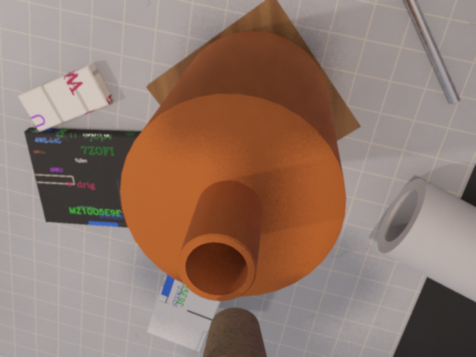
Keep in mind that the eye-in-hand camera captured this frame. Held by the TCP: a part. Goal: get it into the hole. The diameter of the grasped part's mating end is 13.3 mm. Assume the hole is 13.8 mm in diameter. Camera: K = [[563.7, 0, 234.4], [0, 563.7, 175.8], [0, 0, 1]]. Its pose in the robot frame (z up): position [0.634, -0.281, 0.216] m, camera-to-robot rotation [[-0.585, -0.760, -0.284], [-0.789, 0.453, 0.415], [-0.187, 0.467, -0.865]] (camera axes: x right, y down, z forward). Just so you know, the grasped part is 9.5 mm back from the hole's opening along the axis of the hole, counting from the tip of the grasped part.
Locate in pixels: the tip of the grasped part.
(234, 327)

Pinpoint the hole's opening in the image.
(216, 269)

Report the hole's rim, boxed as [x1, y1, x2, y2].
[185, 242, 247, 295]

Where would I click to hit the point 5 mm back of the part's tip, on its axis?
(234, 344)

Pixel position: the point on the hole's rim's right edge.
(247, 275)

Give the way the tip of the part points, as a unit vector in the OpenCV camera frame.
[0.00, -0.42, 0.91]

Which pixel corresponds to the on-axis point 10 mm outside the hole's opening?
(210, 297)

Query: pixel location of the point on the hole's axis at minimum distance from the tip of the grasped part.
(210, 295)

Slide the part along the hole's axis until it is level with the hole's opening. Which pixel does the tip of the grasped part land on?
(238, 299)

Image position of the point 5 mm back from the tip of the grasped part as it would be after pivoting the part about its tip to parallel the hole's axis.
(232, 344)

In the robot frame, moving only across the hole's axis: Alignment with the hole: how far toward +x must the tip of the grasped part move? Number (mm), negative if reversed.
+9

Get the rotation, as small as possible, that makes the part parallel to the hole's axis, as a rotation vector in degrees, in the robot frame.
[-4, 4, 0]

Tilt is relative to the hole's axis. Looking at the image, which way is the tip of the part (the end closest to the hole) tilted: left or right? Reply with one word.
left

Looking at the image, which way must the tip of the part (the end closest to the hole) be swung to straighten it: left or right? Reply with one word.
right

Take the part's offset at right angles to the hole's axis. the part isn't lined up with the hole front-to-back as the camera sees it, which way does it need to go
forward, toward the camera

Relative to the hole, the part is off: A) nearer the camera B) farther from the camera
B

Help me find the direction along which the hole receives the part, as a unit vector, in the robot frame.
[0.00, 0.11, -0.99]

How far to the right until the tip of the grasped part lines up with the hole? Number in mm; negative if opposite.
-6

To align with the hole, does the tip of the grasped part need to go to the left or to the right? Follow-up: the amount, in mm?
left, 6 mm

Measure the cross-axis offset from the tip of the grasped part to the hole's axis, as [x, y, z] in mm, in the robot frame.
[9.1, -0.5, -0.1]
